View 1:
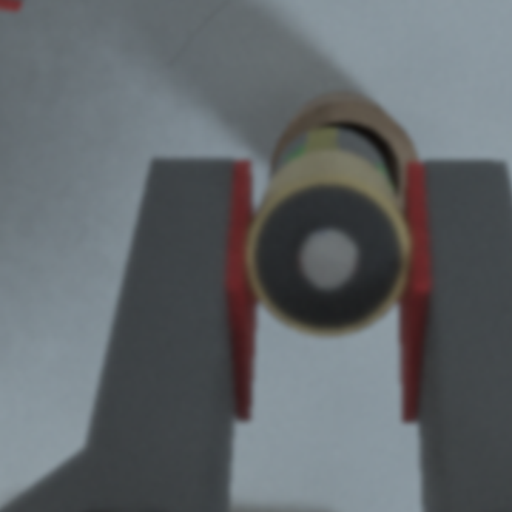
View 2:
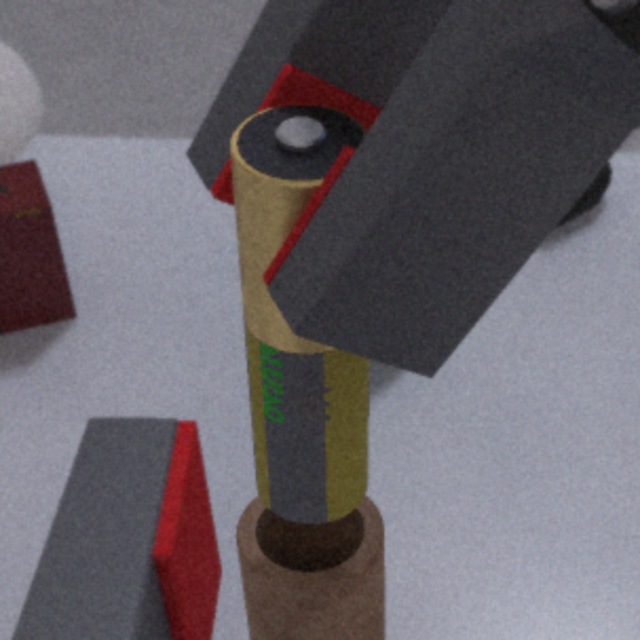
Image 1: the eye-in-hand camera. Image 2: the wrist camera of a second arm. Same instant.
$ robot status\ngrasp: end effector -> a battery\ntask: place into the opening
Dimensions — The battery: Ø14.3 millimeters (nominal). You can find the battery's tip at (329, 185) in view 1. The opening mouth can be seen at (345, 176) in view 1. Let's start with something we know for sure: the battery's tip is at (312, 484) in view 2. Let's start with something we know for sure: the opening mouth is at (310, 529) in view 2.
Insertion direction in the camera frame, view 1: [0.03, -0.20, 0.98]
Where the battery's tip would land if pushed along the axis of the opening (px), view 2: (316, 540)
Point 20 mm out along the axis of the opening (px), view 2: (302, 423)
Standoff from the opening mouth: 11.0 mm
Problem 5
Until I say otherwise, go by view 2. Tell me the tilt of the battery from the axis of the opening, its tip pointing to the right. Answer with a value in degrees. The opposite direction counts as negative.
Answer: -1.4
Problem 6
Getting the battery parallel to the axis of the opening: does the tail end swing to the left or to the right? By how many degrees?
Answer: 1.4° left
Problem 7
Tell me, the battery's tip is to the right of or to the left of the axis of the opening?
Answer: Right
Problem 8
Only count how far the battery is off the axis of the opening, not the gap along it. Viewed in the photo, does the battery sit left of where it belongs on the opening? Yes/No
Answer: No
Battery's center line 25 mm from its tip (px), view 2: (307, 333)
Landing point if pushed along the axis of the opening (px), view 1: (329, 177)
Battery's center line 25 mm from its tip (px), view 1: (329, 215)
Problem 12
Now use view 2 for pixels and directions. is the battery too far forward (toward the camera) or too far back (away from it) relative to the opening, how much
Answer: too far forward, 1.9 mm
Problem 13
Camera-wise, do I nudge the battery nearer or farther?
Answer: farther
